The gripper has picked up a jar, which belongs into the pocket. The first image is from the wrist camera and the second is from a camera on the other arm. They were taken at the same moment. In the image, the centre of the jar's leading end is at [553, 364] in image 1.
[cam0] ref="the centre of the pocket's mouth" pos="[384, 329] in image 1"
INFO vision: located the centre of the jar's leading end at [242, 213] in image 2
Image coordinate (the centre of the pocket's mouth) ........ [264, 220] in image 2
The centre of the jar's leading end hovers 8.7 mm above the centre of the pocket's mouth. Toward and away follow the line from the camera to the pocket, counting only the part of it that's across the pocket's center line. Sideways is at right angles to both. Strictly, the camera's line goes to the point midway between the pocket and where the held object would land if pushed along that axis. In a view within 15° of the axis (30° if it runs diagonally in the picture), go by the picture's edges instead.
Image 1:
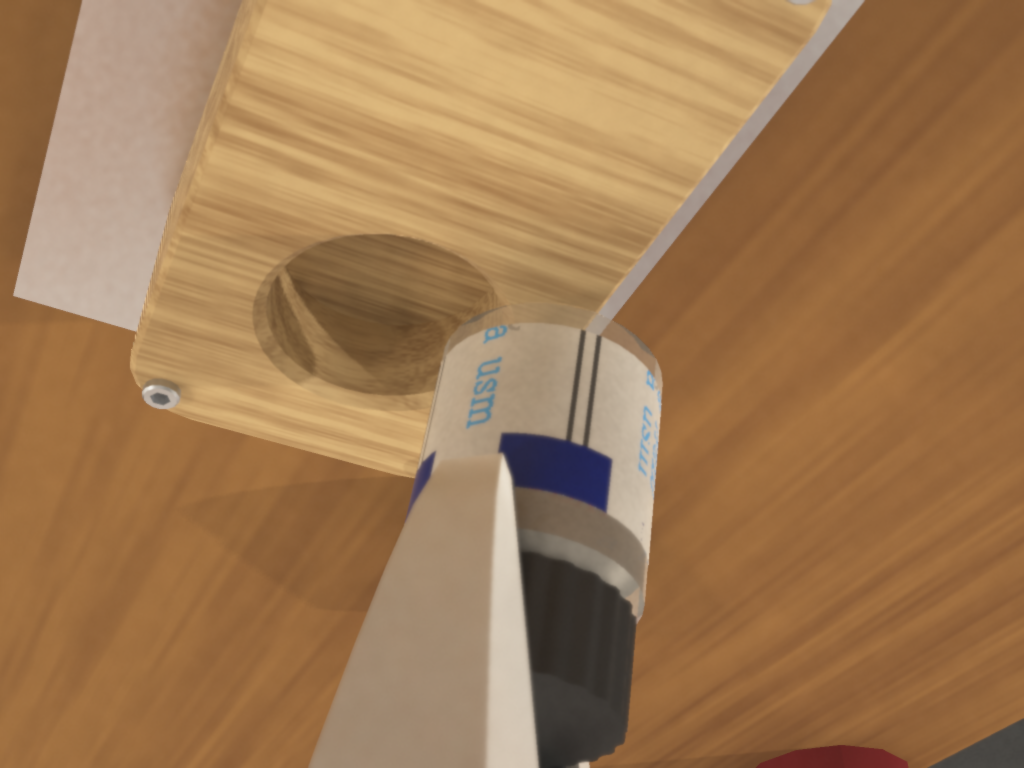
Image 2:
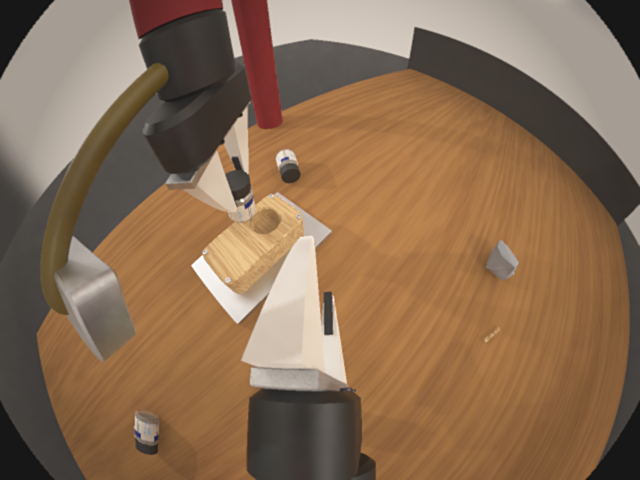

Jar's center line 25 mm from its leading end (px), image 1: [526, 540]
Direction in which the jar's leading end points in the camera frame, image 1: [0.14, -0.78, 0.61]
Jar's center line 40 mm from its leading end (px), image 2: [235, 184]
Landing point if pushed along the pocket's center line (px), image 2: [244, 218]
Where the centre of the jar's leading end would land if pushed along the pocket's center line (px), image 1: [551, 312]
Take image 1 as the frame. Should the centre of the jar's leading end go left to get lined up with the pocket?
Yes
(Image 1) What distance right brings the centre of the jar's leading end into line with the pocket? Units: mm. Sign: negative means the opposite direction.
-21.3
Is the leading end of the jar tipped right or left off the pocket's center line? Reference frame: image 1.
Right
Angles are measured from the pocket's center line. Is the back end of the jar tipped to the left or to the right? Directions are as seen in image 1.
left
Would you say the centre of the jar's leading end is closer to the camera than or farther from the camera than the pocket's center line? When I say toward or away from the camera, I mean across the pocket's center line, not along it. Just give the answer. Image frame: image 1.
Closer
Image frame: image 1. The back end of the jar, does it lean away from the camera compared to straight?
Yes
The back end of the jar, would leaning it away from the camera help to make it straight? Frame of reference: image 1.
No
